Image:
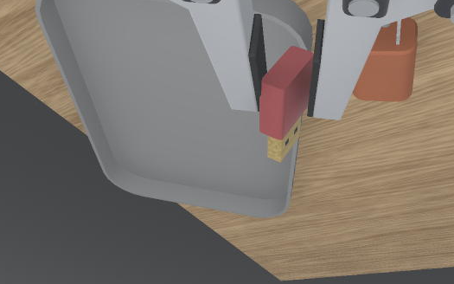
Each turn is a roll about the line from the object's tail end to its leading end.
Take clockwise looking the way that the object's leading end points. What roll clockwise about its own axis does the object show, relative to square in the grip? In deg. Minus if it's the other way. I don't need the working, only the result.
23
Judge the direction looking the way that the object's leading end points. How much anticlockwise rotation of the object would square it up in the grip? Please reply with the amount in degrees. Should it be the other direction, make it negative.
23
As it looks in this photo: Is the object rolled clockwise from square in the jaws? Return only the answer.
Yes
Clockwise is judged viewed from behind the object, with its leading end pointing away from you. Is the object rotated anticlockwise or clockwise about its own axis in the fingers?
Clockwise
